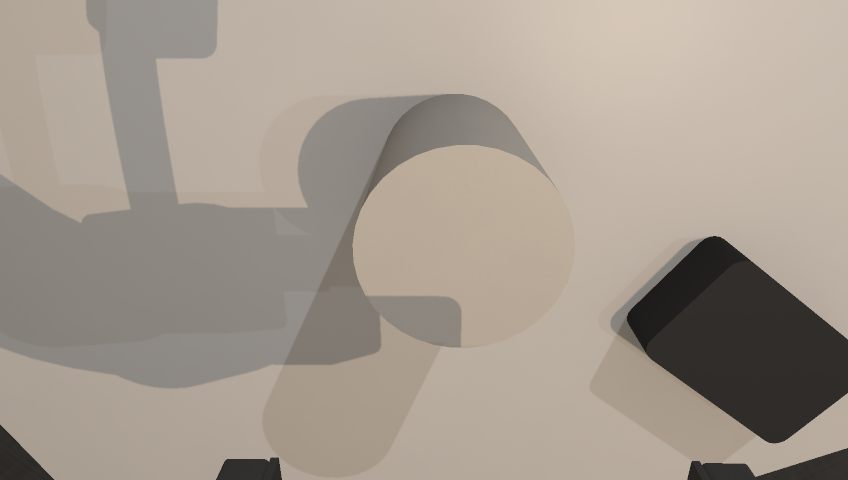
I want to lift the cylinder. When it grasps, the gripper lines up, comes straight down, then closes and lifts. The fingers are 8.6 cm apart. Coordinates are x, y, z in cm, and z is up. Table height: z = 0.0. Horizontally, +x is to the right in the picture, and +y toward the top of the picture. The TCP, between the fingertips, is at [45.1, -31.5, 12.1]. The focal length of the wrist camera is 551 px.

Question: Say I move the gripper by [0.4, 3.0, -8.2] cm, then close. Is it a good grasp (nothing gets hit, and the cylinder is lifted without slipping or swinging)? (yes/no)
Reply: yes
